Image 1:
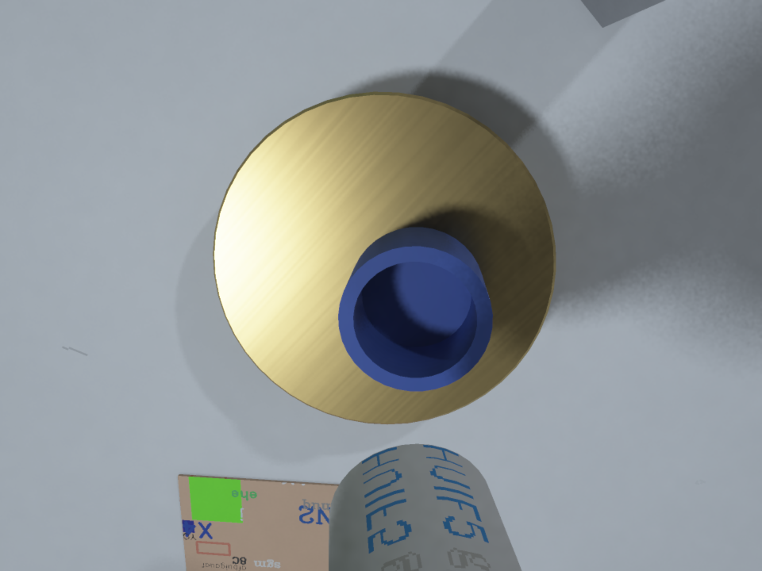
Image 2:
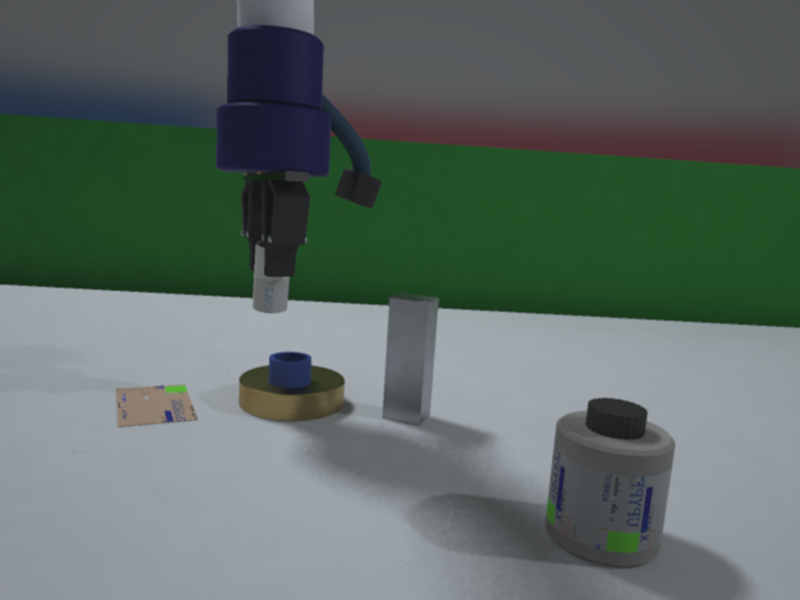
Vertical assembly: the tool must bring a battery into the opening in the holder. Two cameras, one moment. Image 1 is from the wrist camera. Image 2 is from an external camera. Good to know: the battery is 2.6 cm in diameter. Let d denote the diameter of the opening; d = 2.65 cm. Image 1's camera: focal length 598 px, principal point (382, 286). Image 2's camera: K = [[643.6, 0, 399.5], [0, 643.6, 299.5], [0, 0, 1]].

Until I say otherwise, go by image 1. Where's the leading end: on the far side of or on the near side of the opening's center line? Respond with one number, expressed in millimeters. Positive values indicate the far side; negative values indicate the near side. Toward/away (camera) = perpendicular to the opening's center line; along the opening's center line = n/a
17.8
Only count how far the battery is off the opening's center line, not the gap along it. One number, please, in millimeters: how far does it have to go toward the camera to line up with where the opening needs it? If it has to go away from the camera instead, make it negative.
+17.8 mm
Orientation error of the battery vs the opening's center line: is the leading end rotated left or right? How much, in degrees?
9° left
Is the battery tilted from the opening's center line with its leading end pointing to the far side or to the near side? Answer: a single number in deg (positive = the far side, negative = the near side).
0
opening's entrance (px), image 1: (414, 321)
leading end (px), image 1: (411, 514)
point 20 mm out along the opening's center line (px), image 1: (412, 359)
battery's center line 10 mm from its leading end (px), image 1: (419, 560)
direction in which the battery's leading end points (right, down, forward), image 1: [-0.08, -0.30, 0.95]
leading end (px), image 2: (269, 307)
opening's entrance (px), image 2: (290, 356)
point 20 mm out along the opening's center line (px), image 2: (291, 332)
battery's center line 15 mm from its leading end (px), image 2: (271, 289)
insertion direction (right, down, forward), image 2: [-0.06, 0.98, 0.17]
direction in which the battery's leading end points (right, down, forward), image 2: [-0.12, 0.94, 0.31]
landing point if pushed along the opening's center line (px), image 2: (268, 358)
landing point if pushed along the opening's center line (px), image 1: (416, 396)
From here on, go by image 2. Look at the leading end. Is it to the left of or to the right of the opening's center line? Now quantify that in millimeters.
17.0 mm left
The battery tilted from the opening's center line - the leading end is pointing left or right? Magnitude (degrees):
2° left
